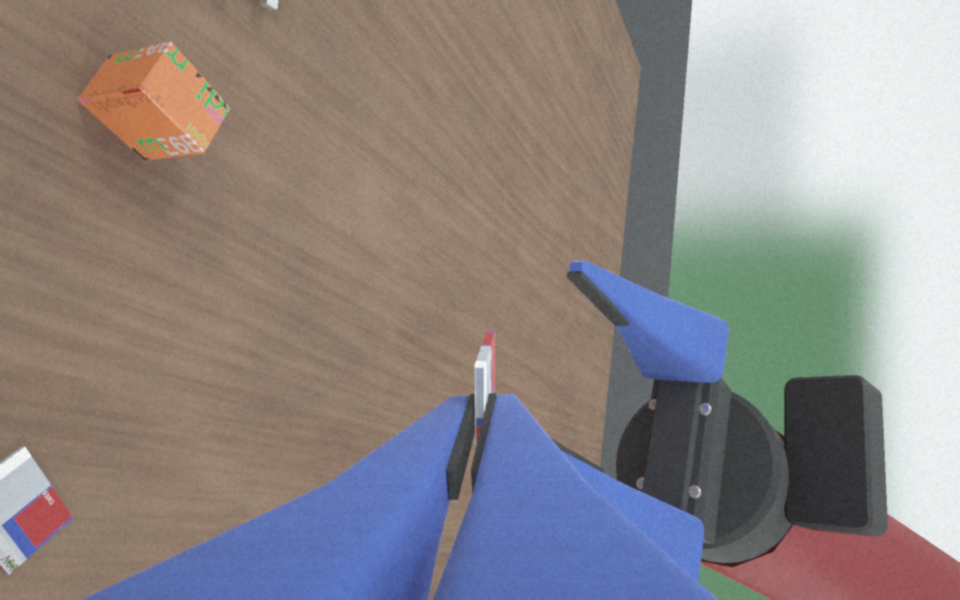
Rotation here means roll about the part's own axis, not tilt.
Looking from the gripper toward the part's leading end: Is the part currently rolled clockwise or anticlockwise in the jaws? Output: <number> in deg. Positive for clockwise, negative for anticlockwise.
3
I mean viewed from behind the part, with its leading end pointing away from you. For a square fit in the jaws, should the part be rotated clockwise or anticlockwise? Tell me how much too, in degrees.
3° anticlockwise
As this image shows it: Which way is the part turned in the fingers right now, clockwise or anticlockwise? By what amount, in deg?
3° clockwise
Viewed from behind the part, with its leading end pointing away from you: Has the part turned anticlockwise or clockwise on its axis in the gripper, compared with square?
clockwise
